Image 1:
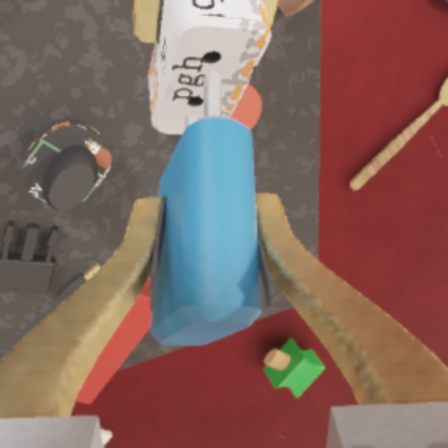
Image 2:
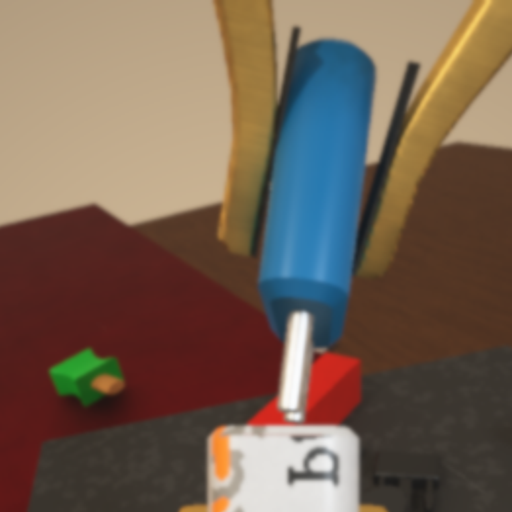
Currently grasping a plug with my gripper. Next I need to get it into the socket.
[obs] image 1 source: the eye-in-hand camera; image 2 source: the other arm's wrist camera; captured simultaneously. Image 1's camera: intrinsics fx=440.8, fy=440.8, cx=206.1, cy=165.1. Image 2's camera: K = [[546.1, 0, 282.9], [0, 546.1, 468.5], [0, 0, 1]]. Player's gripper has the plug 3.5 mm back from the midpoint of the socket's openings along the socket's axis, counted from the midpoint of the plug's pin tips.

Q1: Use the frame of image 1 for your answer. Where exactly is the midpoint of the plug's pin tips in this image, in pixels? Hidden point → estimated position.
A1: x=201, y=98
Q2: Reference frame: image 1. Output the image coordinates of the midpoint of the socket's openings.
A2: x=203, y=81
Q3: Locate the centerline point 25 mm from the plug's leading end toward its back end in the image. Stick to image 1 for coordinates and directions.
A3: x=200, y=181
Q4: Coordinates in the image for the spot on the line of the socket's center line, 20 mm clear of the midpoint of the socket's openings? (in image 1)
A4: x=212, y=146
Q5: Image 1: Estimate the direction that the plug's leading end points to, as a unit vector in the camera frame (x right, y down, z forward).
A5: [0.00, -0.88, 0.48]
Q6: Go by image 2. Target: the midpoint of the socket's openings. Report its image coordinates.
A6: x=290, y=435
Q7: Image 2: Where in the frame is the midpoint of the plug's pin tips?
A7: x=291, y=417
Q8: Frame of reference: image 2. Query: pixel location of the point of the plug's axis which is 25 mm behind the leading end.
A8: x=308, y=289
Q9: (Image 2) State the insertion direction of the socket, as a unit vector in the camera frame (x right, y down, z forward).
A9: [0.00, 1.00, -0.01]
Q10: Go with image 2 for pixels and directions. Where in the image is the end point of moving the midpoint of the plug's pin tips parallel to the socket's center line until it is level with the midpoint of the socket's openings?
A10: x=291, y=436
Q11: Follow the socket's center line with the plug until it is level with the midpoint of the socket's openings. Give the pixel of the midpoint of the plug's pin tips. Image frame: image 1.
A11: x=200, y=87
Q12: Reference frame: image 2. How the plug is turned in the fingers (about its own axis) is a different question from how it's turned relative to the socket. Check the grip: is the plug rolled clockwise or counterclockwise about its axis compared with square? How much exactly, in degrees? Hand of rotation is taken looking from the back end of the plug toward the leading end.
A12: clockwise, 18°
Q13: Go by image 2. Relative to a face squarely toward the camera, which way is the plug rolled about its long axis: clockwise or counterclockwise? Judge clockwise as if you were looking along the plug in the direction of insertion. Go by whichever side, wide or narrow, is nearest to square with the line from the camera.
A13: clockwise
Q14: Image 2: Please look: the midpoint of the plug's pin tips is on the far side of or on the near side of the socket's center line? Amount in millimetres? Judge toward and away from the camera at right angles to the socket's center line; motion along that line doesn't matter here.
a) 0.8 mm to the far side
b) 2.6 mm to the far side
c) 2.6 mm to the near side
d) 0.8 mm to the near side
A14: b
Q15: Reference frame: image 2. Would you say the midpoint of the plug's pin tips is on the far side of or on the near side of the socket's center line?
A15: far side
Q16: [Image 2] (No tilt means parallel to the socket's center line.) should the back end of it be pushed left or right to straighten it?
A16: left
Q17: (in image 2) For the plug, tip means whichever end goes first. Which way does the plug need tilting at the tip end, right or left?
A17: Right
